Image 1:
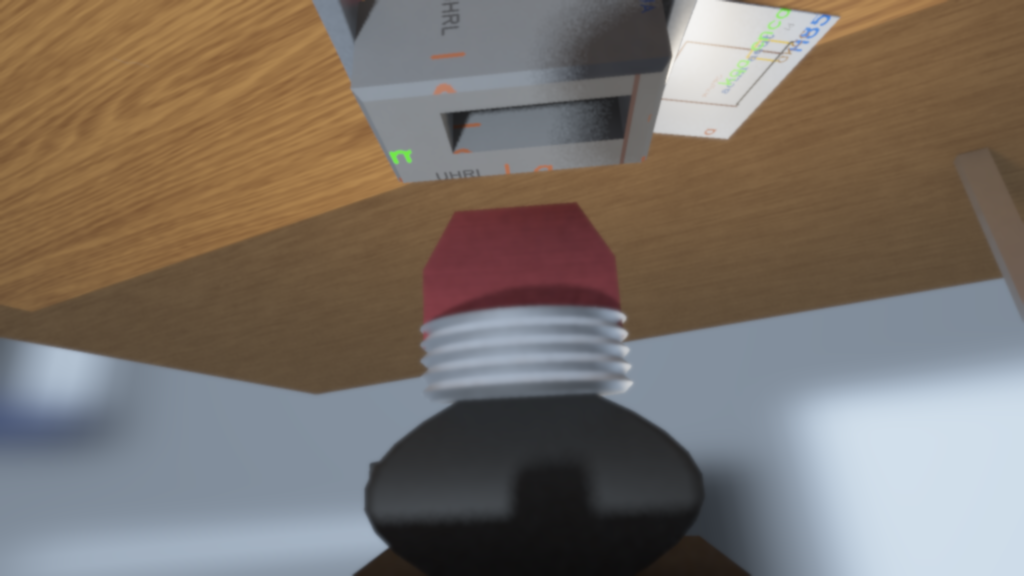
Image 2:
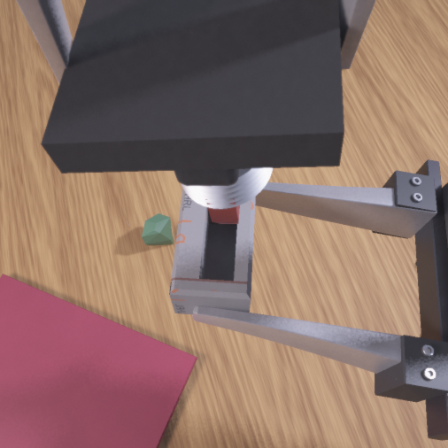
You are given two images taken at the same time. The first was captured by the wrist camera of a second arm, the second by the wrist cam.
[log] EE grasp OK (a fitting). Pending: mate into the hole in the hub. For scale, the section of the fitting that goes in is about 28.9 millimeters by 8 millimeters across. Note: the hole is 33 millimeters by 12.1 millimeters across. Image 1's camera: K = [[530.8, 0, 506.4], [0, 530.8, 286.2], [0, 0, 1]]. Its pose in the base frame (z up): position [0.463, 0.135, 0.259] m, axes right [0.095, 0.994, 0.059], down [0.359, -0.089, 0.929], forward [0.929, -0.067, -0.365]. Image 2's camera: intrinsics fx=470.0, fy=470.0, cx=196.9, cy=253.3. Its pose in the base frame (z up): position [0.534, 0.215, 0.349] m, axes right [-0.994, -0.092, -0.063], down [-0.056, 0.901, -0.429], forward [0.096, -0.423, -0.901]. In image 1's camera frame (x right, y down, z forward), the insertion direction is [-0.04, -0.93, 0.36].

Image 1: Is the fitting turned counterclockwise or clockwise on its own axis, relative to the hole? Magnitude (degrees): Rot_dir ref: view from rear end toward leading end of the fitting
clockwise, 1 degree

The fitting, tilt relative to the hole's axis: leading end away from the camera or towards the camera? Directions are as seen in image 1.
towards

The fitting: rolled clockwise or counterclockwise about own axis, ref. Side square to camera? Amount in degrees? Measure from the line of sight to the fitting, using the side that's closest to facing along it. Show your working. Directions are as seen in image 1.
Across its leading end, its midline runs from [457, 217] to [575, 208]
Square to the camera, that would run from [457, 216] to [575, 209]
So it's rolled about 2° counterclockwise
Final answer: counterclockwise, 2 degrees

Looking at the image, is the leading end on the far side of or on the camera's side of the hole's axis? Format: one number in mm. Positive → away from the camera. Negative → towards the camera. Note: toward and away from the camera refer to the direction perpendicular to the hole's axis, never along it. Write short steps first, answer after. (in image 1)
Image 1: leading end at [516, 213], hole at [536, 126]
Image 2: leading end at [232, 198], hole at [219, 238]
Let g be the gap along the axis, d the offset away from image 1's camera, and s the offset to the right in image 1
s ≈ -4.3 mm
In image 1 it looks 13.1 mm out along the axis: 0.79 g + 0.61 d + 0.02 s = 13.1
In image 2 it looks 4.6 mm across the axis (right is positive): -0.99 d - 0.13 s = 4.6
Solving: g = 19.8 mm, d = -4.1 mm
Final answer: -4.1

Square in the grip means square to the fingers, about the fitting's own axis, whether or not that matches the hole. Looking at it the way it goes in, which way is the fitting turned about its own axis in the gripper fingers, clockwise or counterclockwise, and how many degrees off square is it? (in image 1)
8° clockwise

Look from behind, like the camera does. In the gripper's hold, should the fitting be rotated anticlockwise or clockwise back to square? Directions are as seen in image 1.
It should be rotated anticlockwise by 8 degrees.

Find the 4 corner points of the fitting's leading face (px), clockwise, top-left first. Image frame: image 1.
[454, 211], [576, 201], [575, 214], [460, 223]

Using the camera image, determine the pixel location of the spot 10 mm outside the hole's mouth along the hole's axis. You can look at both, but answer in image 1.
[539, 173]

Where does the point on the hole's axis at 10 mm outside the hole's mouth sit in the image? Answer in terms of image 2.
[219, 224]

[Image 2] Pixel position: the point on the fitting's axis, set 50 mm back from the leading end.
[208, 81]

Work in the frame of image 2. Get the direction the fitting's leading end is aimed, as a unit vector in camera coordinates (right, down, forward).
[0.18, 0.45, 0.87]

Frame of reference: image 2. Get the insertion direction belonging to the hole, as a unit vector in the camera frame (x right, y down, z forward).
[0.06, 0.45, 0.89]

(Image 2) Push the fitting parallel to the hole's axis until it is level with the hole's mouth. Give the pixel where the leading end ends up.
[231, 228]

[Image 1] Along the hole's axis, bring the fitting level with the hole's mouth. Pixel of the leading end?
[511, 113]

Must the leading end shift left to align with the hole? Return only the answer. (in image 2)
yes

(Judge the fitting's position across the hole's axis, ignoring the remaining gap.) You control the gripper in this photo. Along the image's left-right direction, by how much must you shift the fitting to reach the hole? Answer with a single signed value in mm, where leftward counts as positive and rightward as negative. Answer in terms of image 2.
+4.5 mm
